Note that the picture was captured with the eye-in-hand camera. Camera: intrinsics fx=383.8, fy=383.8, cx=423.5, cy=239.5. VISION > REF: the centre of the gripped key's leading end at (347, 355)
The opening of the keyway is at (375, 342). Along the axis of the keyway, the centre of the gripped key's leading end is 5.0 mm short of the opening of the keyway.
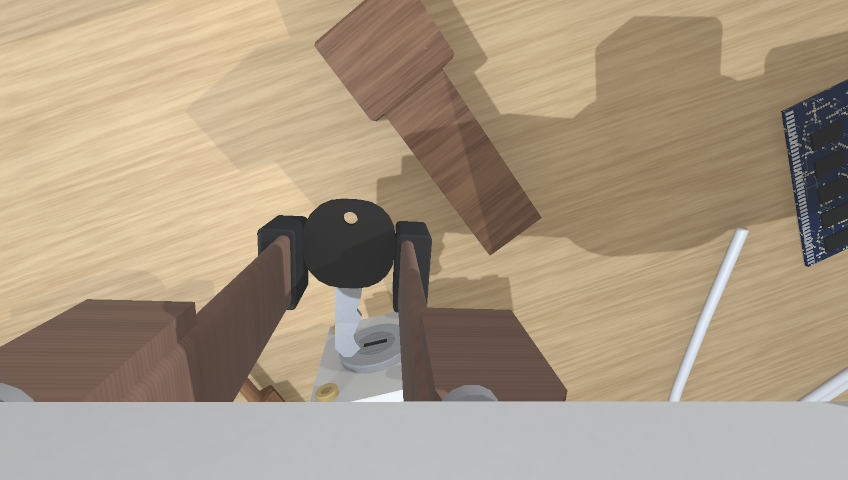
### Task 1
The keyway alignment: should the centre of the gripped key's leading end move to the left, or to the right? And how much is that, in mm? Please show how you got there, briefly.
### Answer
Leading end at (347, 355), keyway at (375, 342)
Gap along the axis ≈ 5.0 mm
Pushed straight in, it lands at (351, 368)
Its miss has a component of 29.5 px to the left
Scale that way ≈ 3.1 px/mm
Offset = 29.5 / 3.1 = 9.5 mm
So: 9.5 mm right
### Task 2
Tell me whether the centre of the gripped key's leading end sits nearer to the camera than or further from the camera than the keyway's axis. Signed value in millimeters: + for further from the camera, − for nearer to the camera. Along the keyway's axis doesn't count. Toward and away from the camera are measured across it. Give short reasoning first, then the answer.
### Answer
Leading end at (347, 355), keyway at (375, 342)
Gap along the axis ≈ 5.0 mm
Pushed straight in, it lands at (351, 368)
Its miss has a component of 16.9 px nearer to the camera
Scale that way ≈ 1.62 px/mm
Offset = 16.9 / 1.62 = 10.4 mm
So: -10.4
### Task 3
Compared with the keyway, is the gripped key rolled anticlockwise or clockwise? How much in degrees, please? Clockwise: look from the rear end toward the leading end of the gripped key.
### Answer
0°
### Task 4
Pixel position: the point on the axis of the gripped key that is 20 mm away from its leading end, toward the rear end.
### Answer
(349, 296)
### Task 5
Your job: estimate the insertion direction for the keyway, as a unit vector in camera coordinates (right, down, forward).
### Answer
[0.19, 0.93, 0.30]
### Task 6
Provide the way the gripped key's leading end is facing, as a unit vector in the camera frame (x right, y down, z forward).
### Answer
[-0.07, 0.96, 0.26]
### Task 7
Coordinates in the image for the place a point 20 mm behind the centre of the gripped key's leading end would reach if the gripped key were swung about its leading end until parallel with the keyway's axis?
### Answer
(331, 298)
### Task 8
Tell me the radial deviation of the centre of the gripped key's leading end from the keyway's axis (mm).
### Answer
14.1
